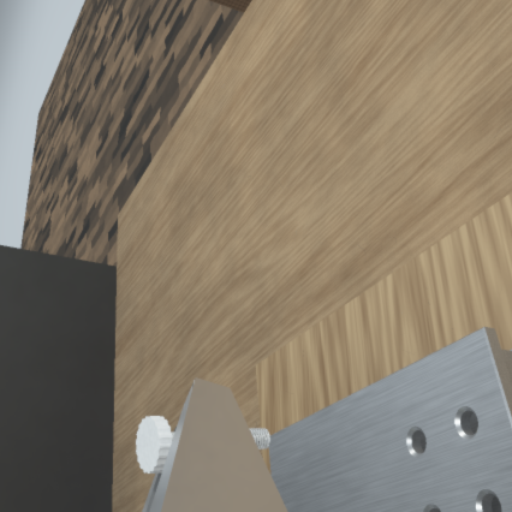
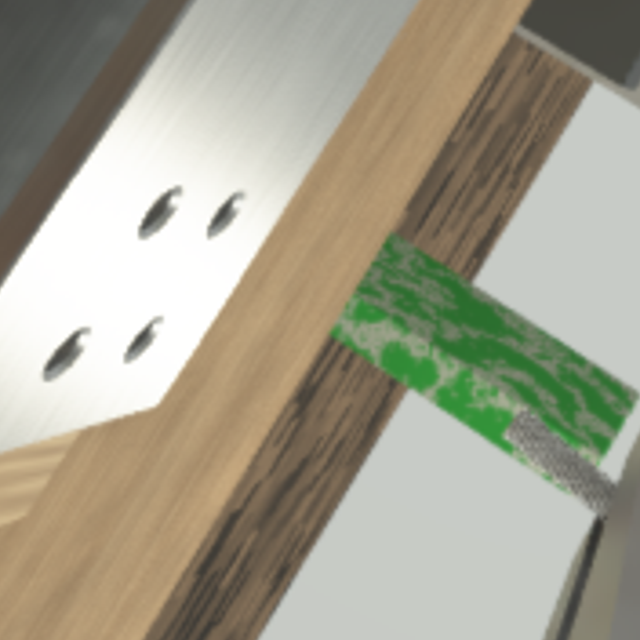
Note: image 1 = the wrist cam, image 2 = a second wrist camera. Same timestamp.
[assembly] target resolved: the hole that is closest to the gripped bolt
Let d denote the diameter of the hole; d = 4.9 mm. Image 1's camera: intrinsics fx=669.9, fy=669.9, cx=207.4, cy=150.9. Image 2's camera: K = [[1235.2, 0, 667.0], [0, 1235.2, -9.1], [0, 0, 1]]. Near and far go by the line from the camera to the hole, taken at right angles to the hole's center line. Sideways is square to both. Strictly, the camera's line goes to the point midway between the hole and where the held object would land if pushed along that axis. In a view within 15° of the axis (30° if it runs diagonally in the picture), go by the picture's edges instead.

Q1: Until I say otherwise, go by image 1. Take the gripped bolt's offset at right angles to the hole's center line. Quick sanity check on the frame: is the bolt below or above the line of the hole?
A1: Below
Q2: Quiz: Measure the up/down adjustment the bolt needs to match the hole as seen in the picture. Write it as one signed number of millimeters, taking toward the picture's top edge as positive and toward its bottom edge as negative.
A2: +2.2 mm
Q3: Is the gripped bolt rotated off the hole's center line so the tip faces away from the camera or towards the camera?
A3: Away
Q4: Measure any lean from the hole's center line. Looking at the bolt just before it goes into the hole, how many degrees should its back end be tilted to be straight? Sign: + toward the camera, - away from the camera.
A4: -6°
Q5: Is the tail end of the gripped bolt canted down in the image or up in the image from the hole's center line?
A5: Down
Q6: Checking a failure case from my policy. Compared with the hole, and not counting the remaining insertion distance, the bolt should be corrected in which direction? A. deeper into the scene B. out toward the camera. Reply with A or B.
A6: A
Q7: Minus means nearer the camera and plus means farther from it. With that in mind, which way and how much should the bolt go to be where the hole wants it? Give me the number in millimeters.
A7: +1.5 mm
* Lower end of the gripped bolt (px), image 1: (264, 438)
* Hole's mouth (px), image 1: (416, 441)
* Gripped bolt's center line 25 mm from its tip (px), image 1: (154, 444)
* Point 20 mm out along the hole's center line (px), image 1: (343, 434)
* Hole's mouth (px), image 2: (225, 214)
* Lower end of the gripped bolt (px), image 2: (514, 422)
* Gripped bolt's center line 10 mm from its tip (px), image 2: (588, 483)
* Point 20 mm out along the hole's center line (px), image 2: (369, 310)
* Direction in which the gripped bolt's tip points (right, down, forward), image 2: [-0.79, -0.54, 0.29]
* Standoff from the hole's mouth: 40.4 mm
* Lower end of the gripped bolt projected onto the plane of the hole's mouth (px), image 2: (212, 220)
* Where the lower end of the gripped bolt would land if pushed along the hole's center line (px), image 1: (421, 452)
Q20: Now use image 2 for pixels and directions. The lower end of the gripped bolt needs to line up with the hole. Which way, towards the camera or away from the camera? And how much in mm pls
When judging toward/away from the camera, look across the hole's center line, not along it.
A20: Away, 2.3 mm
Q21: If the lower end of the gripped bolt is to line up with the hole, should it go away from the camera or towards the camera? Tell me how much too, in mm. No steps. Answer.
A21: Away, 2.3 mm
